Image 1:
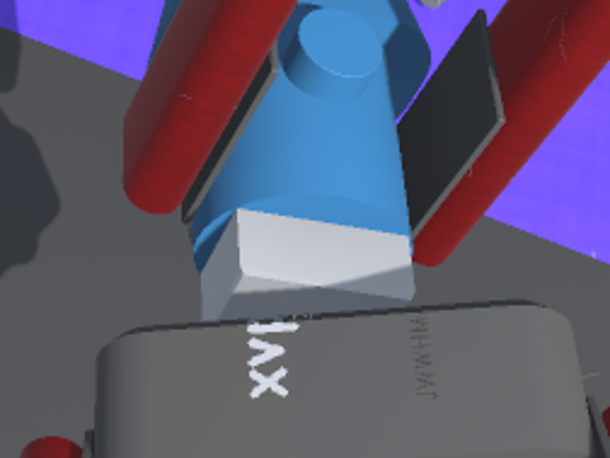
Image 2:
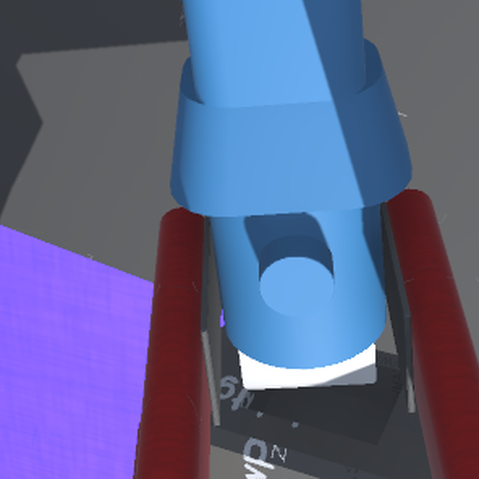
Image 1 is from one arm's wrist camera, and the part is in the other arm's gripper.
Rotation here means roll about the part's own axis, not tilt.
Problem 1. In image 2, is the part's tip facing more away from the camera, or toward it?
away
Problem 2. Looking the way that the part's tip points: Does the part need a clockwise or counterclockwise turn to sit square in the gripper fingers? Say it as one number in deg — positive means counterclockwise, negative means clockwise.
+2
